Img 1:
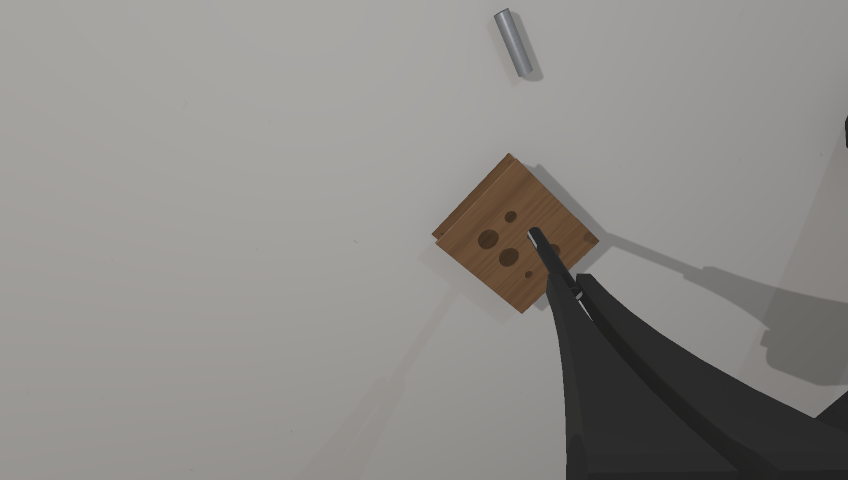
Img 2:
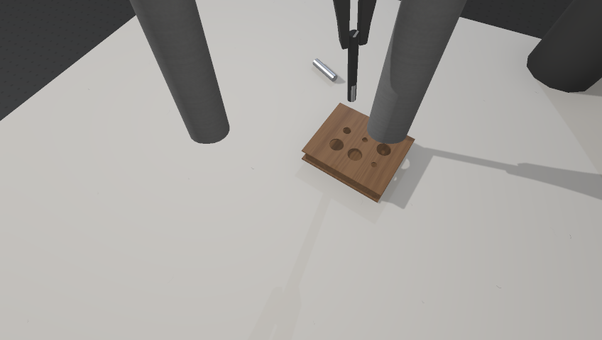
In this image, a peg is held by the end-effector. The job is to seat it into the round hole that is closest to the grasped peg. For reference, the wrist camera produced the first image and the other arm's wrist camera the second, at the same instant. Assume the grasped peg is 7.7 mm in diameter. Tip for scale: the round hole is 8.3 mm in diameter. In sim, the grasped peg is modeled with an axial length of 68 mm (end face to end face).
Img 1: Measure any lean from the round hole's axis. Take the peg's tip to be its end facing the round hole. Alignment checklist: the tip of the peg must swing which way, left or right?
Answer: left

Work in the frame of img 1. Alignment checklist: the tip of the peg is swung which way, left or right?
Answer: right

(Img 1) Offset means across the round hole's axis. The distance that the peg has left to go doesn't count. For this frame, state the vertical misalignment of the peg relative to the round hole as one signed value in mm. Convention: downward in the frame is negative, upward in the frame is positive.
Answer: +5.2 mm

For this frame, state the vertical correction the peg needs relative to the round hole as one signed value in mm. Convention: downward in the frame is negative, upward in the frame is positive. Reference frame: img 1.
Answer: -5.2 mm

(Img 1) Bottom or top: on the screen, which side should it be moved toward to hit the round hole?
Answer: bottom
